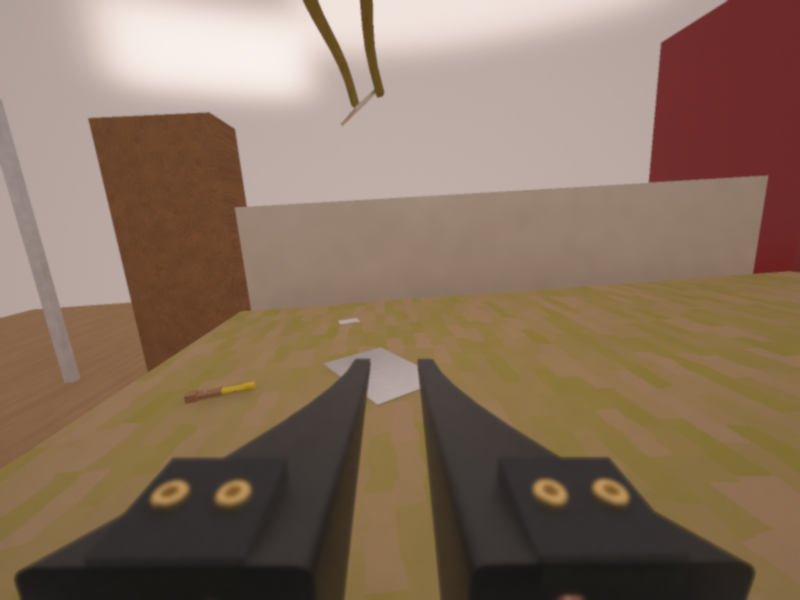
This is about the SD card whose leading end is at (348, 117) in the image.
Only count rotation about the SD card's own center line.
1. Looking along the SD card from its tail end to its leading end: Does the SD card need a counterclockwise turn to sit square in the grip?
yes
